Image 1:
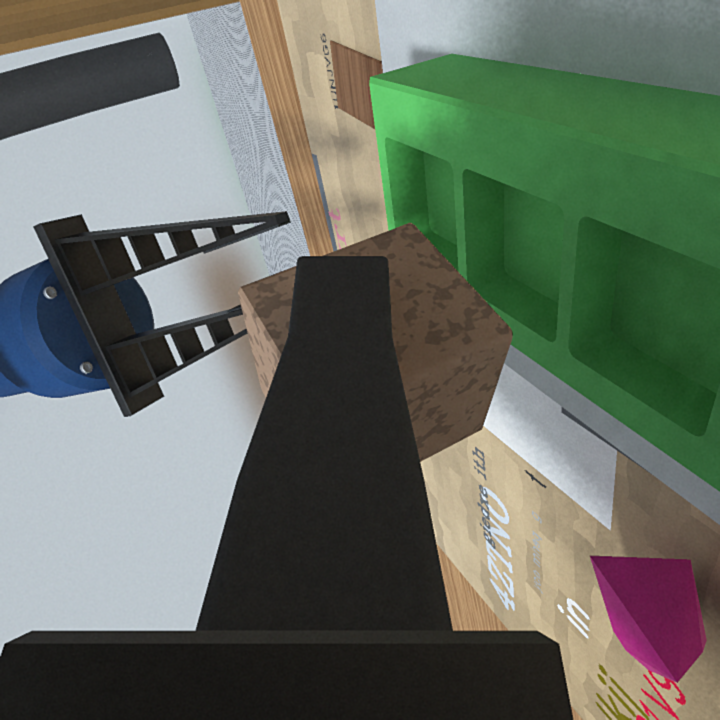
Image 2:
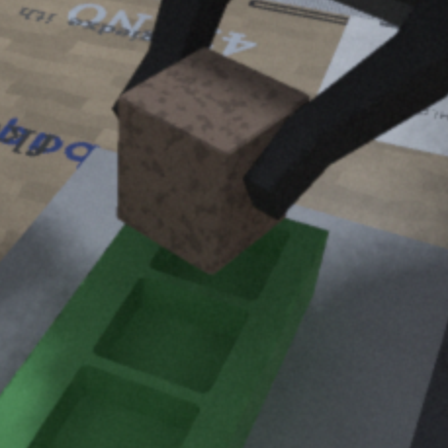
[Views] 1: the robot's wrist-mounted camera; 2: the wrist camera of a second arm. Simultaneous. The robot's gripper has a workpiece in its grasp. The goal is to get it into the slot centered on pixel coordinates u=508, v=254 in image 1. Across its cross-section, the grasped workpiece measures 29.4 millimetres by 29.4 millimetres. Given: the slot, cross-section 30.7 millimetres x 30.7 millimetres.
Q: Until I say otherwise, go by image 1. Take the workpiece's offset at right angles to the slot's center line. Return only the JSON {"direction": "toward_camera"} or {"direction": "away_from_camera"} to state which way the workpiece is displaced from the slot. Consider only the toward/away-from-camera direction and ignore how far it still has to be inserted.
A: {"direction": "toward_camera"}

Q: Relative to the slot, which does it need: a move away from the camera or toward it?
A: away

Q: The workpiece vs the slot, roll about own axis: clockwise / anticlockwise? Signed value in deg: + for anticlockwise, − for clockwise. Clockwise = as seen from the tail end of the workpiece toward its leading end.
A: -18

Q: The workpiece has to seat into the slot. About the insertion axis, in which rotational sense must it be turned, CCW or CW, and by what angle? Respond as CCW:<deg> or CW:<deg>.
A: CCW:18

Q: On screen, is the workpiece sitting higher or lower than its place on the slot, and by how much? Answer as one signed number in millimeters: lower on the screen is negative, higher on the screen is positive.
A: -9 mm
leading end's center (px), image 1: (448, 329)
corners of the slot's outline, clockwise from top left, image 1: (461, 166), (564, 207), (555, 345), (467, 288)
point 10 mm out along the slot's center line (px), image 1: (469, 270)
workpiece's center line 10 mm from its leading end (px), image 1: (401, 350)
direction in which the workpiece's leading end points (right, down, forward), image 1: [0.87, -0.39, 0.29]
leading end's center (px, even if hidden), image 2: (201, 217)
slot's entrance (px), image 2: (172, 331)
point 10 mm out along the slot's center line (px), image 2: (175, 303)
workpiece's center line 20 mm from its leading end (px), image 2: (209, 146)
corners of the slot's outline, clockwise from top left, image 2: (141, 275), (251, 311), (207, 395), (89, 353)
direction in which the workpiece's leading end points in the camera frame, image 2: [-0.02, 0.66, 0.75]
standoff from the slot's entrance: 26 mm
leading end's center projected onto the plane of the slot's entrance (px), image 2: (193, 294)
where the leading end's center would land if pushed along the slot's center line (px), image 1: (557, 279)
